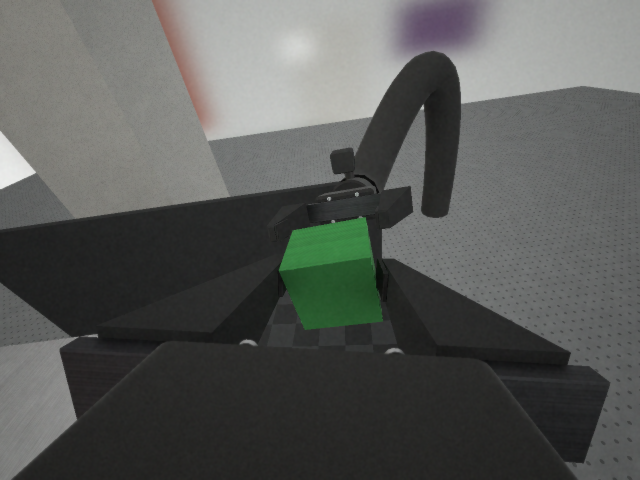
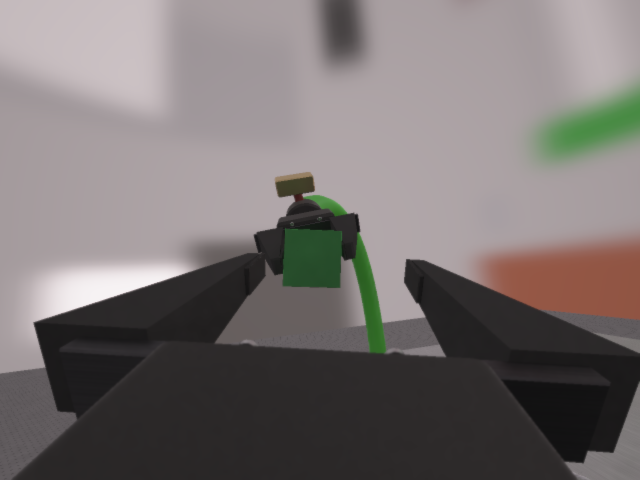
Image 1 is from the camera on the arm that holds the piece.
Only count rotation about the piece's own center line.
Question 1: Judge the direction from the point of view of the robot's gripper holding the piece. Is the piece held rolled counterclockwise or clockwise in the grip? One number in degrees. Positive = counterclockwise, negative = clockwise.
13.9

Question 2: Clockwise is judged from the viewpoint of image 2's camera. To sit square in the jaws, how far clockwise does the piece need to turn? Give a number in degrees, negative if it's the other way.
-13.9
